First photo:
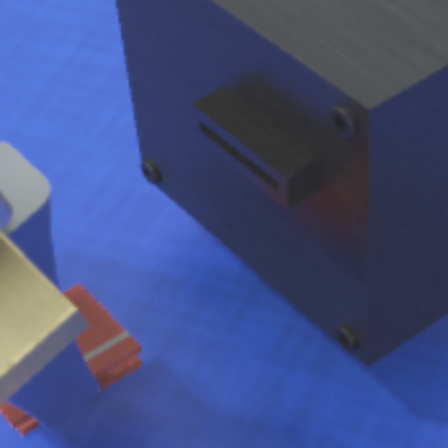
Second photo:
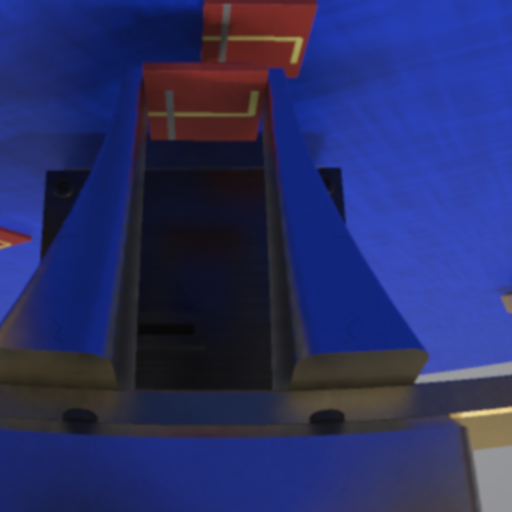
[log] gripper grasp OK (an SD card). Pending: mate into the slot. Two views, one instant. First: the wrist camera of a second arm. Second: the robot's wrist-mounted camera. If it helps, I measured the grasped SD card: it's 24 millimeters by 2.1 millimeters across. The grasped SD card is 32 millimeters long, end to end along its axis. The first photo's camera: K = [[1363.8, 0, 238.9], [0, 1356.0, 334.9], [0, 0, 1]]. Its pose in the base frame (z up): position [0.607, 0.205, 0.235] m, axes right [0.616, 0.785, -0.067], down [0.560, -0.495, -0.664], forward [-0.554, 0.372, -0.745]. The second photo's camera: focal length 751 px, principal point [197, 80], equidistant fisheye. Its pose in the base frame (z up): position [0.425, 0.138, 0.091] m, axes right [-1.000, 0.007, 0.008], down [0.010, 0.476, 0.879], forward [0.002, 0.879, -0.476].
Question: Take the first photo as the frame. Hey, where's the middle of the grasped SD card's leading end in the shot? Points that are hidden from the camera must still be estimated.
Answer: [110, 316]
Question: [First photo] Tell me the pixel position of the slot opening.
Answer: [237, 155]
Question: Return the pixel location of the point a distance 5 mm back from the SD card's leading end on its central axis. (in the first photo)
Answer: [91, 327]
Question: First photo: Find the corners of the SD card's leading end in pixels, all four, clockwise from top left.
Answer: [79, 282], [141, 345], [142, 352], [81, 289]
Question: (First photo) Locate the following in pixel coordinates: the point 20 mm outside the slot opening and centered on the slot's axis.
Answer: [155, 202]
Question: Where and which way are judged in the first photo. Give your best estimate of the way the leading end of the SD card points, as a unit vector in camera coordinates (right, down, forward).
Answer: [0.79, -0.49, 0.36]
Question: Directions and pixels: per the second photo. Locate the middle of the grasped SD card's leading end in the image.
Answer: [203, 136]
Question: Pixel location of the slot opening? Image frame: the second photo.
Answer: [143, 328]
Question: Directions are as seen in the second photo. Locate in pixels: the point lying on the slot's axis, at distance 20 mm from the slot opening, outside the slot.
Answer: [136, 314]
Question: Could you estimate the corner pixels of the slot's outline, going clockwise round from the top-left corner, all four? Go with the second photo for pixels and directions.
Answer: [93, 322], [194, 323], [194, 334], [93, 333]
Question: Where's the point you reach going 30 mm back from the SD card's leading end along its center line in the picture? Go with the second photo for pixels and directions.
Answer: [205, 72]
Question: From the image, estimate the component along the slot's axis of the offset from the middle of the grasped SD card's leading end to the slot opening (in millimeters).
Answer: 27 mm
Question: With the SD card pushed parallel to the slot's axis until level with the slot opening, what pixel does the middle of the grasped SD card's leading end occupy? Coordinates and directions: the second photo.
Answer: [203, 178]
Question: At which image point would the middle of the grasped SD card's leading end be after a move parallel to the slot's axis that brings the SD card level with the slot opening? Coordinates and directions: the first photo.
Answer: [208, 258]
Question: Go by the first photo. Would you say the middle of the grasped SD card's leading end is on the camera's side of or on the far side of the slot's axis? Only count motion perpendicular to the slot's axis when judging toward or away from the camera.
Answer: far side
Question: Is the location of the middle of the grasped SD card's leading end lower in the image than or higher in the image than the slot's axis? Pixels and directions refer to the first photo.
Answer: lower
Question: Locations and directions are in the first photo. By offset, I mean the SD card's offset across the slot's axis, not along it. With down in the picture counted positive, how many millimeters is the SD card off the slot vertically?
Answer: 15 mm
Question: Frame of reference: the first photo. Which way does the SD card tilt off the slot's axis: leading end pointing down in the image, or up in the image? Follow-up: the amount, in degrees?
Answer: 0°
